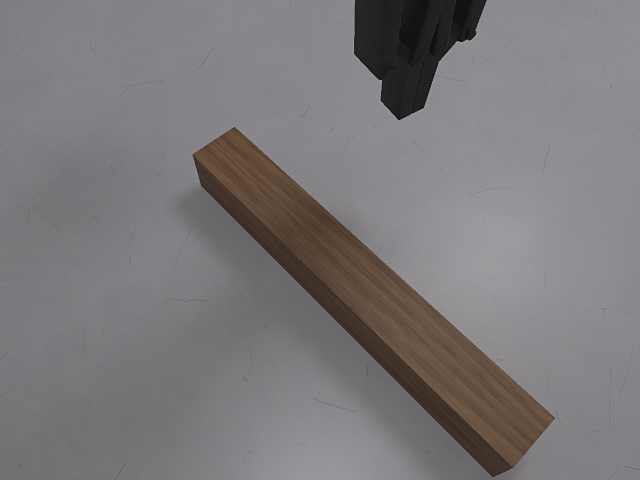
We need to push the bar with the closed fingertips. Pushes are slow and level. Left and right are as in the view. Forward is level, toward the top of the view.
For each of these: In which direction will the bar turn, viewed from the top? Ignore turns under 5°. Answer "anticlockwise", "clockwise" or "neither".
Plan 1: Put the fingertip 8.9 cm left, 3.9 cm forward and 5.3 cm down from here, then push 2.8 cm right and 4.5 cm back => neither
